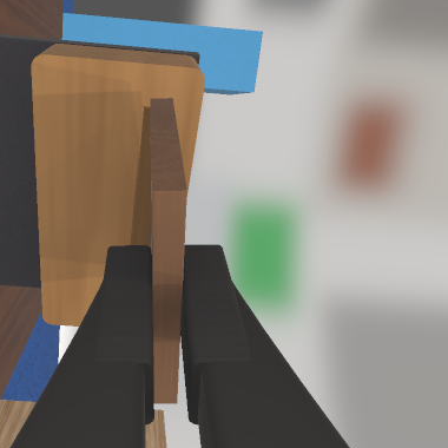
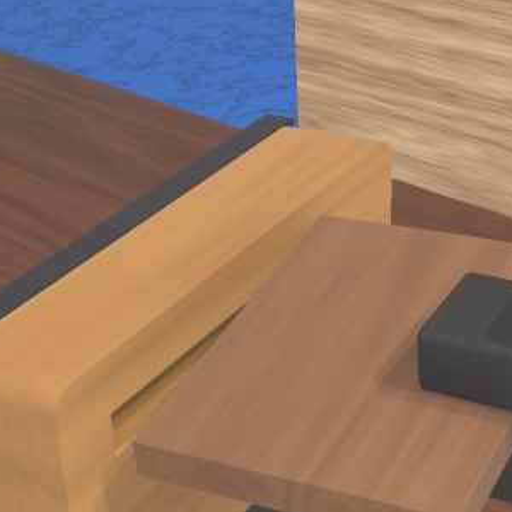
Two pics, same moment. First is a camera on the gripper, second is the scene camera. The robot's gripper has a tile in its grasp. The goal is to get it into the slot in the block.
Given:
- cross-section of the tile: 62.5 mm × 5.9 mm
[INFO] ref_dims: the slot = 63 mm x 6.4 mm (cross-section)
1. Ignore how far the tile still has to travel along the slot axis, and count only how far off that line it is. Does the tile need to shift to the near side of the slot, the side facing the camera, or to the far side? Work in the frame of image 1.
far
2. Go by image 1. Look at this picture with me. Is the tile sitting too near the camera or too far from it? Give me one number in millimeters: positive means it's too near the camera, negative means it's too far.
+5 mm
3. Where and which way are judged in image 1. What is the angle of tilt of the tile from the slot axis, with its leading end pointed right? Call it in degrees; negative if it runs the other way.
0
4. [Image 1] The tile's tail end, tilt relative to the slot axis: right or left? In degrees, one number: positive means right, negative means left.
0
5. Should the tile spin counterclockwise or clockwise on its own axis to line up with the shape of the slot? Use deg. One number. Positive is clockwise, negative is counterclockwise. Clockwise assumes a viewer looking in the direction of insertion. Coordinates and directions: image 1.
6
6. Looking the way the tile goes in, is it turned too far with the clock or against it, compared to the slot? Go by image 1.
Against it
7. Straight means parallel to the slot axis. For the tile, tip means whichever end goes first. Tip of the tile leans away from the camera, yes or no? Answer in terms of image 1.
No
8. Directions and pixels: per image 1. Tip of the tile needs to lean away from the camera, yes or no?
Yes
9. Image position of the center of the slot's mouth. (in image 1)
(145, 205)
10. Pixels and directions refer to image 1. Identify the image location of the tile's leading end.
(160, 198)
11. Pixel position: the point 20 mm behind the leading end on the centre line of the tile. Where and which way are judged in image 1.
(163, 240)
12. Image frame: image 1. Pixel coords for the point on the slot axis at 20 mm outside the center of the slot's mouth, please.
(144, 241)
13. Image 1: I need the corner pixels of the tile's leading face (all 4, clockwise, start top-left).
(150, 98), (172, 97), (169, 274), (152, 274)
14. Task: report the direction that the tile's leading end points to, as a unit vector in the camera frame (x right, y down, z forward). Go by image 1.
[0.01, -0.55, 0.84]
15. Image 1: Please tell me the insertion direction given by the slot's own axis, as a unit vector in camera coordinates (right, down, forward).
[0.01, -0.48, 0.88]
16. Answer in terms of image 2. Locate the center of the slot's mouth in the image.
(232, 336)
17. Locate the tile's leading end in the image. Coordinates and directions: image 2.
(236, 333)
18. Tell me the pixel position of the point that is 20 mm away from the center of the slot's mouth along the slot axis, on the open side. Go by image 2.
(345, 364)
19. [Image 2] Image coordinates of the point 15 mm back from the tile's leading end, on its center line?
(327, 350)
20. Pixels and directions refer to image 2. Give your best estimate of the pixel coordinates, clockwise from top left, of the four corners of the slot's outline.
(113, 415), (328, 238), (329, 271), (117, 453)
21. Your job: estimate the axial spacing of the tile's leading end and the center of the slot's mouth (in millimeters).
4 mm
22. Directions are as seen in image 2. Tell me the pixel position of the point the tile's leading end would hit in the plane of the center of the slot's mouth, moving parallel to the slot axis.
(211, 327)
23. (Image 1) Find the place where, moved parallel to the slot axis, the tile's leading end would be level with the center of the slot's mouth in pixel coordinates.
(160, 191)
